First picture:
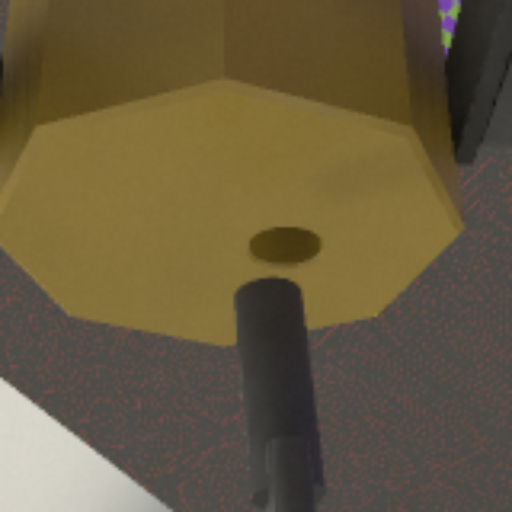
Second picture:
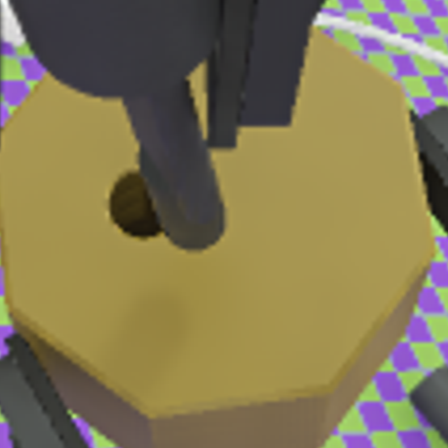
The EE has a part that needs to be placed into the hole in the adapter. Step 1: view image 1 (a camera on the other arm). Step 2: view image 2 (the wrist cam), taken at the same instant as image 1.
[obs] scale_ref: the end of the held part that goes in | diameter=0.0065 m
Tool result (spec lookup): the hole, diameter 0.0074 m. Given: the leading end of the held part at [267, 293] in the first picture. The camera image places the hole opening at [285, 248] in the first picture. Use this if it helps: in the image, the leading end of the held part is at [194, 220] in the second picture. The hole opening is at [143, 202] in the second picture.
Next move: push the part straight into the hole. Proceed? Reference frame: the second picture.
No. Tilt the part's back end 5° right, pivoting on its leading end. Shift the part 0.50 cm left and 0.52 cm away from the camera. Then slide it straight in.
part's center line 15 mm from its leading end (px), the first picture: [283, 445]
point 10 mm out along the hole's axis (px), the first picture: [288, 337]
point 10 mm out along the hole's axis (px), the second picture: [139, 171]
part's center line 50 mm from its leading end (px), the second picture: [132, 27]
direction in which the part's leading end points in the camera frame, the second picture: [0.16, 0.34, 0.93]
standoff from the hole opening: 0.92 cm
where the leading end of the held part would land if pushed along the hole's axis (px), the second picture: [195, 247]
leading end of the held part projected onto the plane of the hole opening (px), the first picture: [265, 211]
